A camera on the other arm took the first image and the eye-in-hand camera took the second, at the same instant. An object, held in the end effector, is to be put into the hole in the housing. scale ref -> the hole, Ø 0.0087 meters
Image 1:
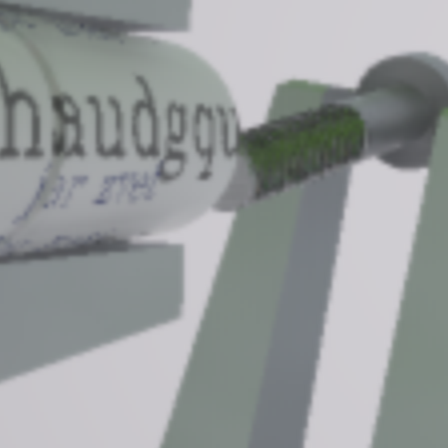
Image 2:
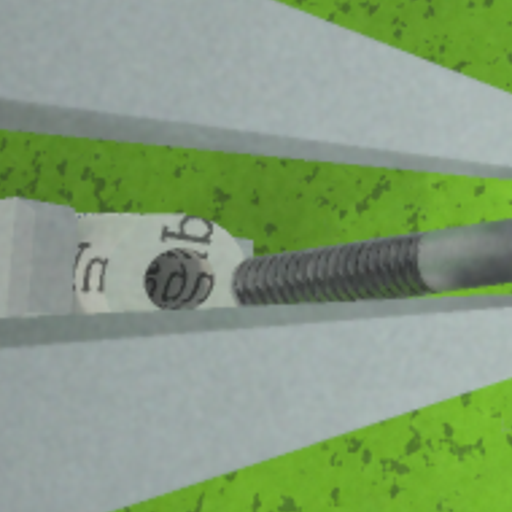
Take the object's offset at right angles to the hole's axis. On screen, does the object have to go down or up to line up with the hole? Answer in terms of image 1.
Up
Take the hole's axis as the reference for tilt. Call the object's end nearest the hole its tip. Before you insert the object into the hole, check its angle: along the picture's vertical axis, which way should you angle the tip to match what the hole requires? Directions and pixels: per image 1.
Up
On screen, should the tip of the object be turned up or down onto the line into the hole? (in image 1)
up
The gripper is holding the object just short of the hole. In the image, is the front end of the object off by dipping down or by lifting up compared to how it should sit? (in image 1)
down
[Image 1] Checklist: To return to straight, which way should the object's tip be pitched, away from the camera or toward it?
The tip should be pitched 12° toward the camera.
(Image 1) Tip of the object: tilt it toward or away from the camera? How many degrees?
Toward, 12°
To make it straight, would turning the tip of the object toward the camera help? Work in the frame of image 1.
Yes
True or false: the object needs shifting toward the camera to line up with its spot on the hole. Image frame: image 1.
True
